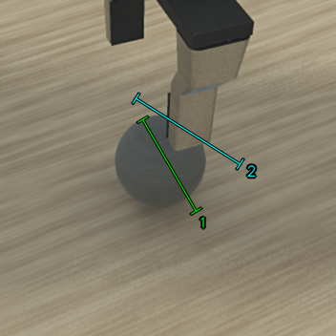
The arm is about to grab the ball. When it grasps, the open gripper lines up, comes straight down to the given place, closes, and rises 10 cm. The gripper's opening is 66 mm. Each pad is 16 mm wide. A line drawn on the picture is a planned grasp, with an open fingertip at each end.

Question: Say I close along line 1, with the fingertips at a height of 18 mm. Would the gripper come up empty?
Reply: No.
